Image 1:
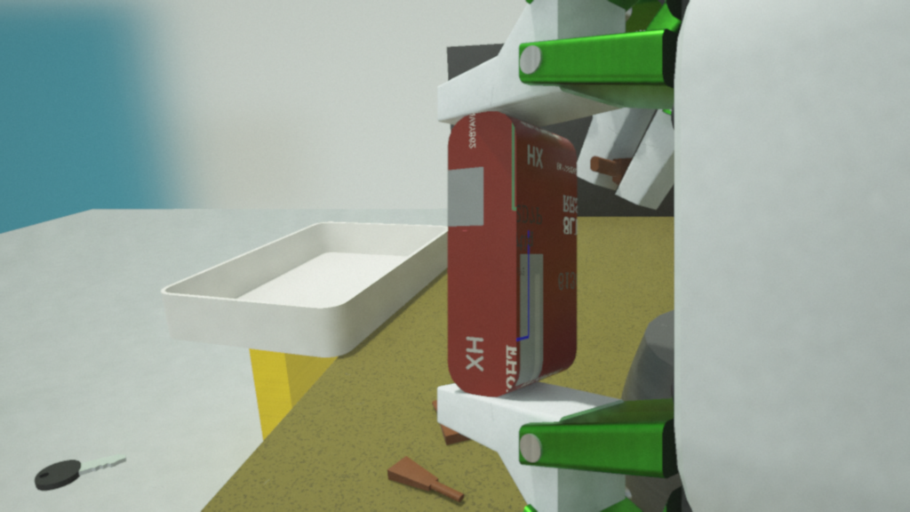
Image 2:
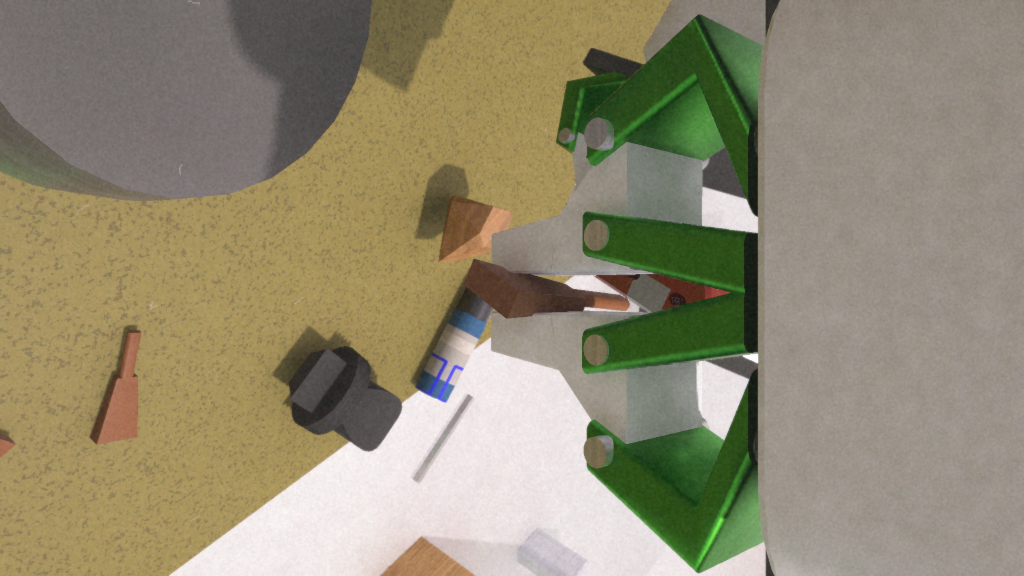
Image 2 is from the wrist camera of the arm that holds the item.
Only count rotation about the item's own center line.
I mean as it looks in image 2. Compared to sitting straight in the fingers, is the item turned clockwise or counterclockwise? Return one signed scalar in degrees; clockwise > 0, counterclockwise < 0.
+26.6
